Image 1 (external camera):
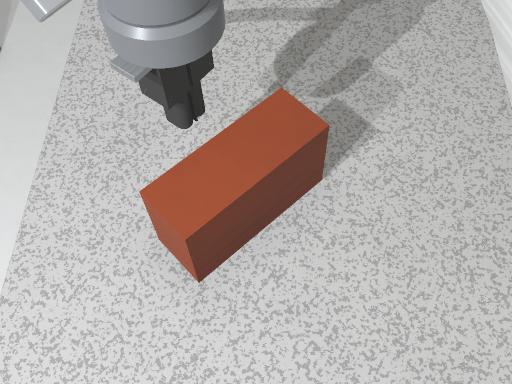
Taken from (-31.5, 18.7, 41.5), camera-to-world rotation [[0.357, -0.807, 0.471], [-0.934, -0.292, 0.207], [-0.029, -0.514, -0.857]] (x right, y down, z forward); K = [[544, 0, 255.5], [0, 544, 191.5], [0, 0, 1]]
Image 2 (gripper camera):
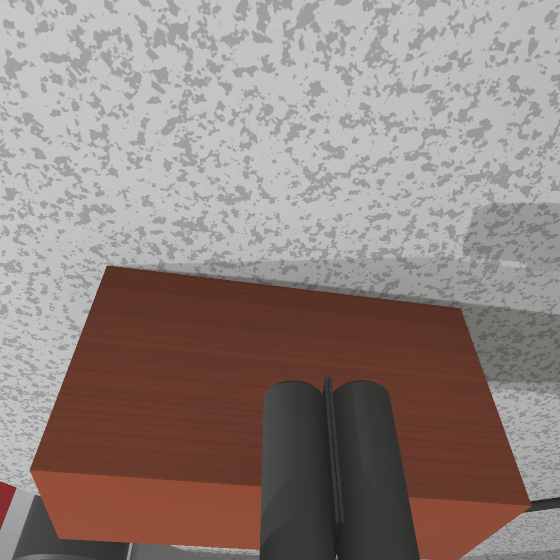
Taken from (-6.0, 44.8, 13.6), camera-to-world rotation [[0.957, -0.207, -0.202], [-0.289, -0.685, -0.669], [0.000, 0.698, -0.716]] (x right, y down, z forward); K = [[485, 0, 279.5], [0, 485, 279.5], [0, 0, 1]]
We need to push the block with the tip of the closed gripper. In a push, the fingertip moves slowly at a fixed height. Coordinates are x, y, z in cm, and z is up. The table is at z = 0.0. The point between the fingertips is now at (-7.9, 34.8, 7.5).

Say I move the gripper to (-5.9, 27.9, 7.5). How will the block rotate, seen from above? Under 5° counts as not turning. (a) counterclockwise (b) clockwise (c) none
b

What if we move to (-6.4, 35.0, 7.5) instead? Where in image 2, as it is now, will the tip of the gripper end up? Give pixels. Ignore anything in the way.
(386, 392)

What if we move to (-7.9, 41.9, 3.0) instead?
(232, 38)

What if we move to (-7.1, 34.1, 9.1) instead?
(373, 482)

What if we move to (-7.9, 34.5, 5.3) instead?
(321, 341)
